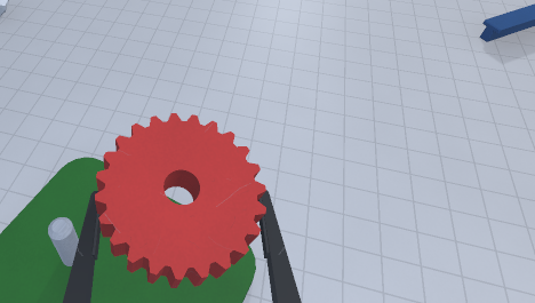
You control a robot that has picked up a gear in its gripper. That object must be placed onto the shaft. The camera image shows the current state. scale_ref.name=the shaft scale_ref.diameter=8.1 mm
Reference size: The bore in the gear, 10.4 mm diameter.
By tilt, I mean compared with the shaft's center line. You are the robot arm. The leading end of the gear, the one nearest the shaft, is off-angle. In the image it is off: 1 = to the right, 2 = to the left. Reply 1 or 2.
2
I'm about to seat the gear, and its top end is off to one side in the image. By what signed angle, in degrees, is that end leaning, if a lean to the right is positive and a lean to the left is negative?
3°
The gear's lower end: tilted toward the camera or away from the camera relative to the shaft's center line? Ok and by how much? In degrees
away, 11 degrees
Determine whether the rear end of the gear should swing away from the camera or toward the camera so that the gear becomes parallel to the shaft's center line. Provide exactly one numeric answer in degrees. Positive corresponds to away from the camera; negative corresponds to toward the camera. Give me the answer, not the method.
11
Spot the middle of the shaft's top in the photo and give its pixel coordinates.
(59, 226)
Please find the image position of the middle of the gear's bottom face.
(177, 202)
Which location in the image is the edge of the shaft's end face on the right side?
(66, 224)
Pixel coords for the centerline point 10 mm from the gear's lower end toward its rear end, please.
(180, 190)
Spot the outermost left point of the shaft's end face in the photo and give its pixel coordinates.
(51, 228)
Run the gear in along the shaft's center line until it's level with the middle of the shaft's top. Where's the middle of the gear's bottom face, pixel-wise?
(177, 220)
